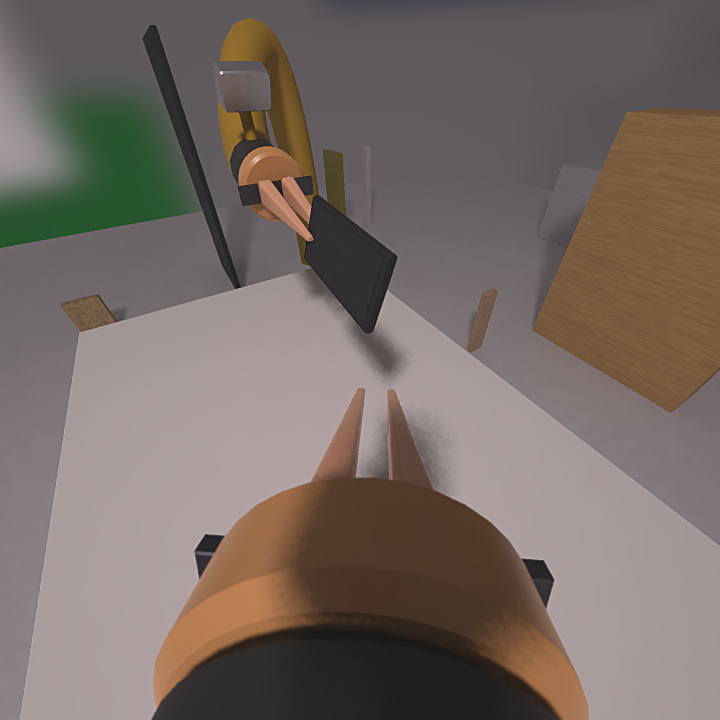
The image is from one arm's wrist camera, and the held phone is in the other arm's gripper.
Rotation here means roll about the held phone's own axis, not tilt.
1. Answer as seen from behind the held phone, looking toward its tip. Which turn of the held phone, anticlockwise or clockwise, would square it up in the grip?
clockwise
